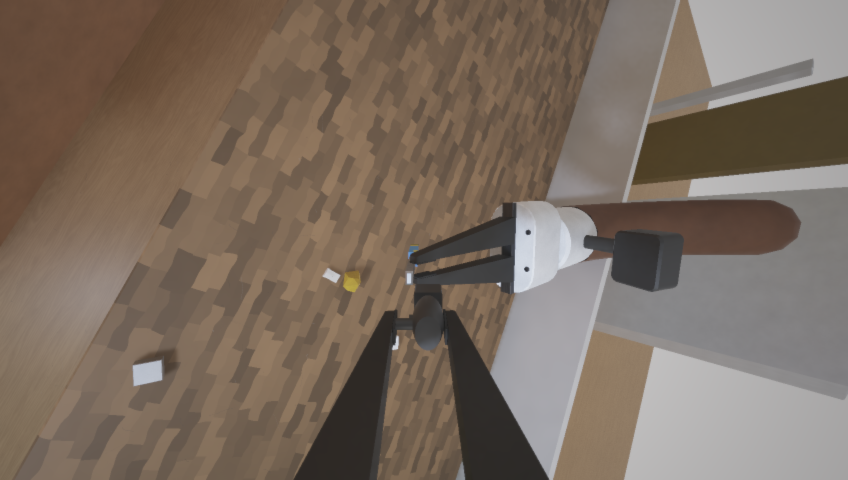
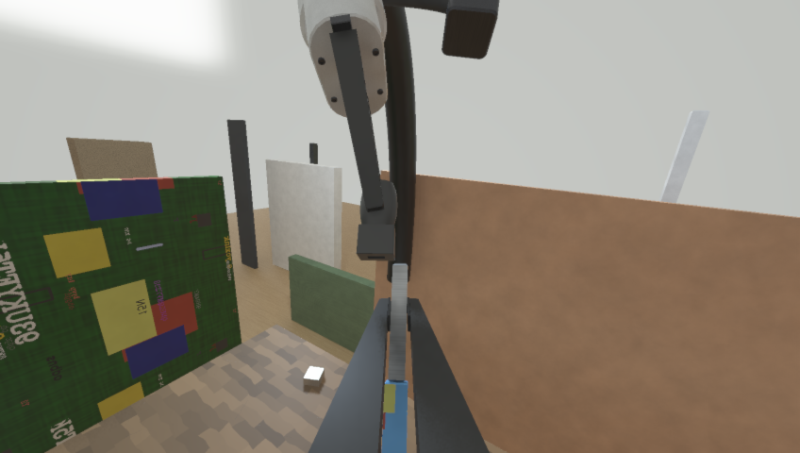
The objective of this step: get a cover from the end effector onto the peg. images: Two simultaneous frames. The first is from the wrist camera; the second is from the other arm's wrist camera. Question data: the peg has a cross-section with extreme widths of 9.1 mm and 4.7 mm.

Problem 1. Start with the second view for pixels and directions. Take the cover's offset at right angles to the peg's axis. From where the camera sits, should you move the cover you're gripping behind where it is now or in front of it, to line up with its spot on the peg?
Behind

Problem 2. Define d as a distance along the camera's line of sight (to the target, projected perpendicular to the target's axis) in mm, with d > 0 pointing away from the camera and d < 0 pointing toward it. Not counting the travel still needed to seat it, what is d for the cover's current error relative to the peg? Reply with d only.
-11.1

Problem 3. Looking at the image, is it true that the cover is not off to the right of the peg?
Yes
